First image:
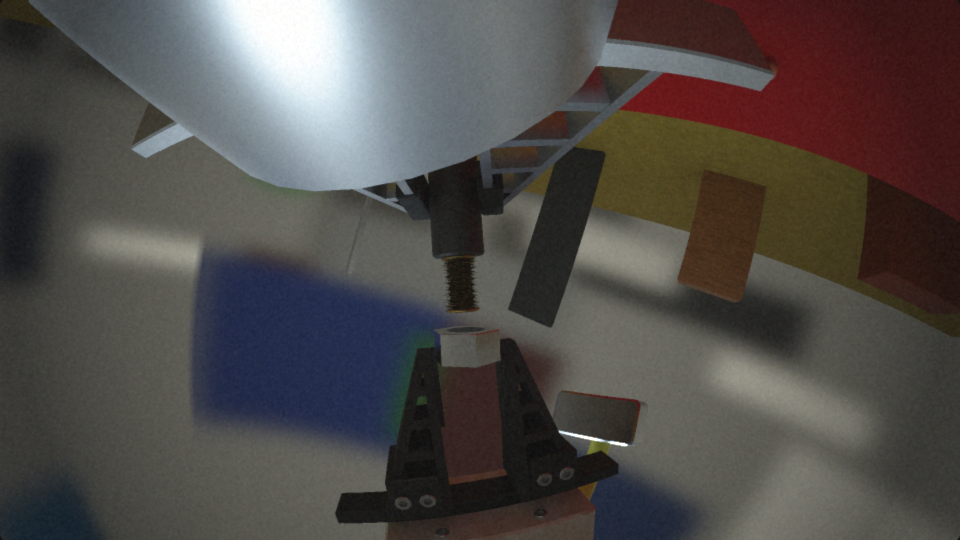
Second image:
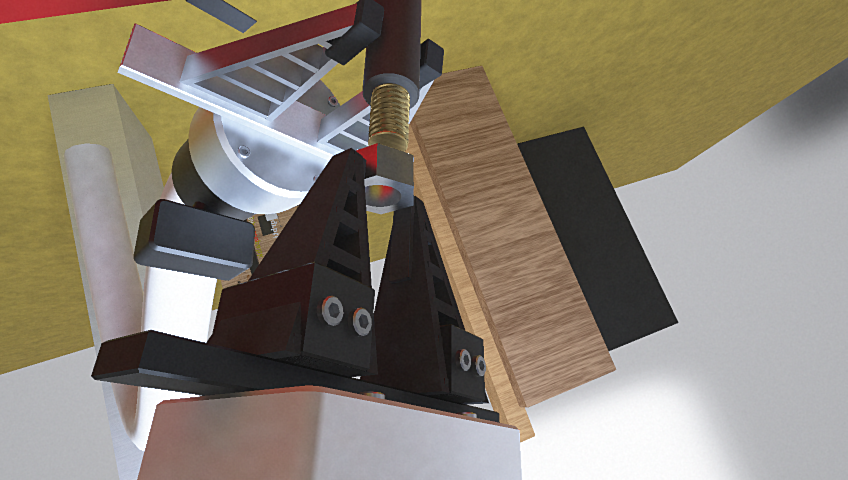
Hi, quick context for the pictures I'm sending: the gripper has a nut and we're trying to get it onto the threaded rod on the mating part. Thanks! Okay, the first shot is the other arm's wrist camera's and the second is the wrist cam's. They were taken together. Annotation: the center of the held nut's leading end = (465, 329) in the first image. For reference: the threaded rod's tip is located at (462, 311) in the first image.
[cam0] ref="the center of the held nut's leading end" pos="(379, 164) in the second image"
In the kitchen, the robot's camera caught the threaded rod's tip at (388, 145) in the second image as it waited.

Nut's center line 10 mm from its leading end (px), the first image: (467, 359)
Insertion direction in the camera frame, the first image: [-0.08, -1.00, 0.04]
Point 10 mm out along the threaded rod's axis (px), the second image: (386, 174)
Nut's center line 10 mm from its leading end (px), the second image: (378, 195)
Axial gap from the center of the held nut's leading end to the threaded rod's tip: 5.8 mm
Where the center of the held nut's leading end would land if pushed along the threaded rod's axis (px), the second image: (380, 148)
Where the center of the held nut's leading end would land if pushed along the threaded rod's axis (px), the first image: (464, 311)

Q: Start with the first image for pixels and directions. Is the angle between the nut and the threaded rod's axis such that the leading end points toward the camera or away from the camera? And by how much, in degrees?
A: 0°

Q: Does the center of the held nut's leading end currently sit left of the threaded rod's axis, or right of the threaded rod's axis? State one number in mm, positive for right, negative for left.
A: +0.5
